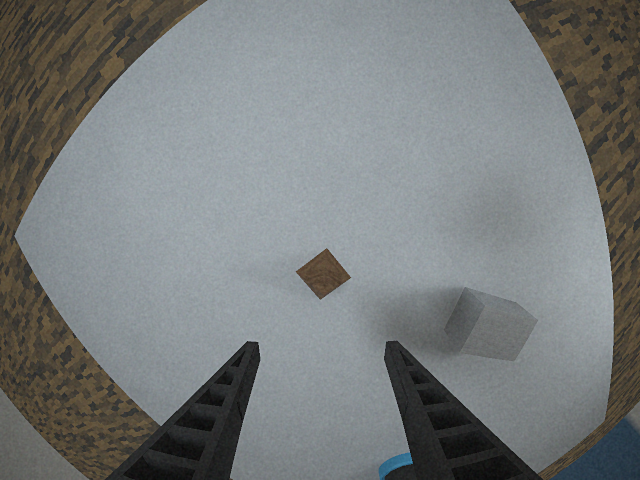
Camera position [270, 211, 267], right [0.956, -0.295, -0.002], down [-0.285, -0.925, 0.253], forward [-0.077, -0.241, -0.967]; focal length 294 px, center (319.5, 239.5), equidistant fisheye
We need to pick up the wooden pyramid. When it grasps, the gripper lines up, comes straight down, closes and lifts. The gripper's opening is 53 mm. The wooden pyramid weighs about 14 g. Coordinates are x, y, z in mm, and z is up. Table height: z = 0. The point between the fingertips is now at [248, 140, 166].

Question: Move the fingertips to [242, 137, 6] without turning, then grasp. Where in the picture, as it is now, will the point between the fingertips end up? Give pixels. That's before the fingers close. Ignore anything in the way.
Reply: [315, 252]

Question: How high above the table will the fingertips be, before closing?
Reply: 6 mm

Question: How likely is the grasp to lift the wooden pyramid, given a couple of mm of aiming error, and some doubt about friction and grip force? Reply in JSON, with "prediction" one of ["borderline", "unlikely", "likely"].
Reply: {"prediction": "unlikely"}

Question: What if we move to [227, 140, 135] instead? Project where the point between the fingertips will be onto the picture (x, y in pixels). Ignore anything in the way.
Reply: [283, 325]

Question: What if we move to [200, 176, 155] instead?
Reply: [195, 293]

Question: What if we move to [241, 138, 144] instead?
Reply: [307, 332]

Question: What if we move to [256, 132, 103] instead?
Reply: [336, 297]
